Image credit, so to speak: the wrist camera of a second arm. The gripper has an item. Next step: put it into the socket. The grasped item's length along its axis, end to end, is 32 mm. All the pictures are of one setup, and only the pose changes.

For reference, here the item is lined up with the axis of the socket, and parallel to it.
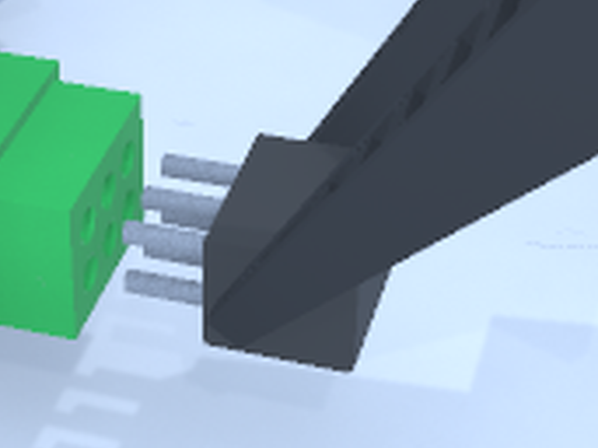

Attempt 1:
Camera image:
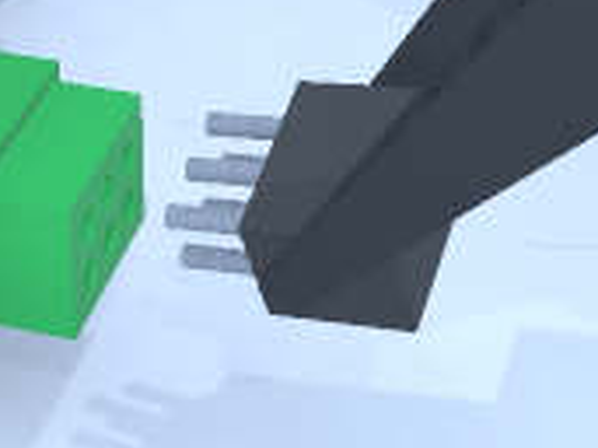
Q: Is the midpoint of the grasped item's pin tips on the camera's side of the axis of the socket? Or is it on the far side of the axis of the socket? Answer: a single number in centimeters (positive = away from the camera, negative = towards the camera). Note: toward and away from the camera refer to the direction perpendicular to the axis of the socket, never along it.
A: -0.36

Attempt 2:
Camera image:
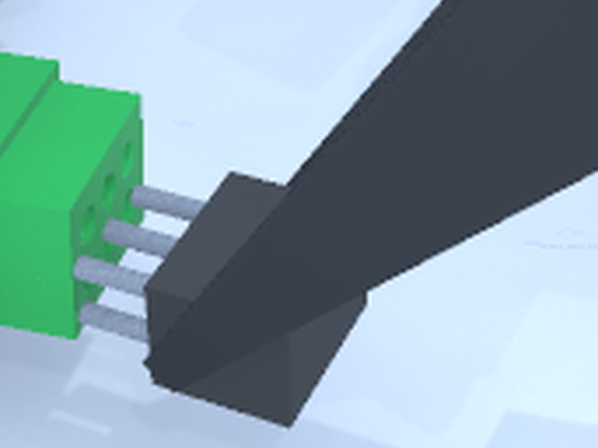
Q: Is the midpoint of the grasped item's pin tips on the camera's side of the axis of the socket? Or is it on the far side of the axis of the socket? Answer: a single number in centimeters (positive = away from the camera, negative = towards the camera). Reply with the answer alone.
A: -0.20

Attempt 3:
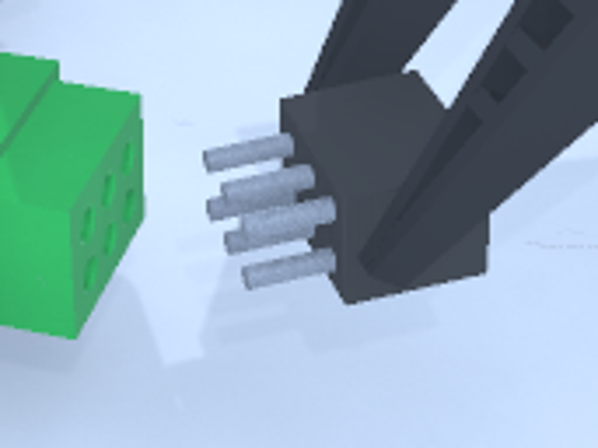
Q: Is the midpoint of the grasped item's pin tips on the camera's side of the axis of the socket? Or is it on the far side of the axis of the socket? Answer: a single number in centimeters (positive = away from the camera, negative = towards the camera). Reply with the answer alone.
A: -0.18

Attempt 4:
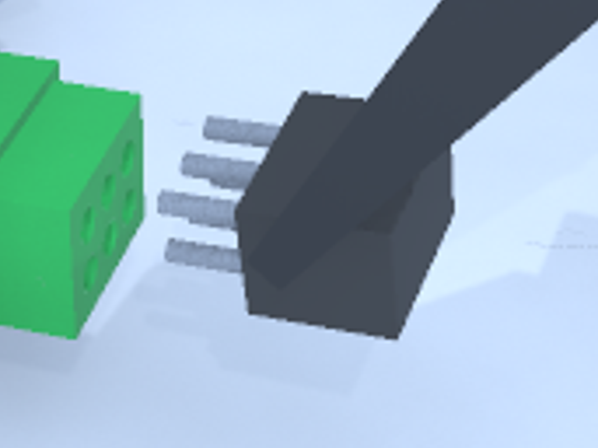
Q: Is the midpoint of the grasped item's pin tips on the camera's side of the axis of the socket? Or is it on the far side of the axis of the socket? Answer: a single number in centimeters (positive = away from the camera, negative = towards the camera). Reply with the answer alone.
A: -0.41

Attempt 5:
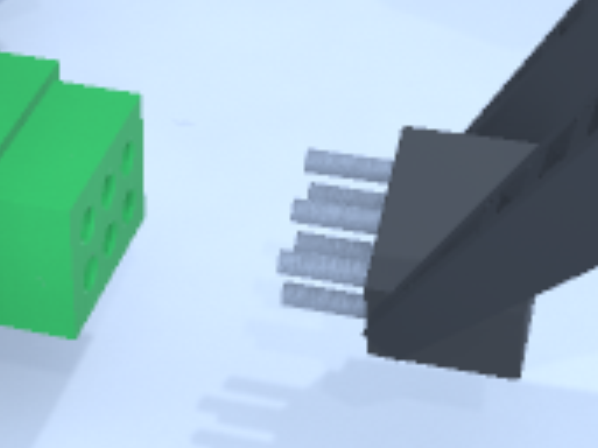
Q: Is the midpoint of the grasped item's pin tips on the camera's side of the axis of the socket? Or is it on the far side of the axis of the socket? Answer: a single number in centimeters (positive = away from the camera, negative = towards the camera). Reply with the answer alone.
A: 0.27

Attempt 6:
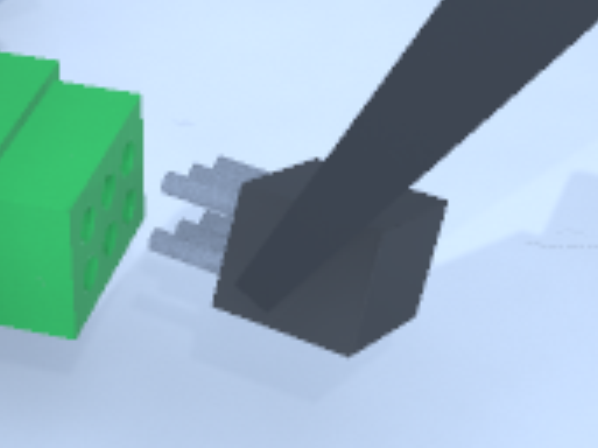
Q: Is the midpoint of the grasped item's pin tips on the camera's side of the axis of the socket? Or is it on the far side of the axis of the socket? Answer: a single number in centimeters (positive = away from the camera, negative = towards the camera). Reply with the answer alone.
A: 0.53
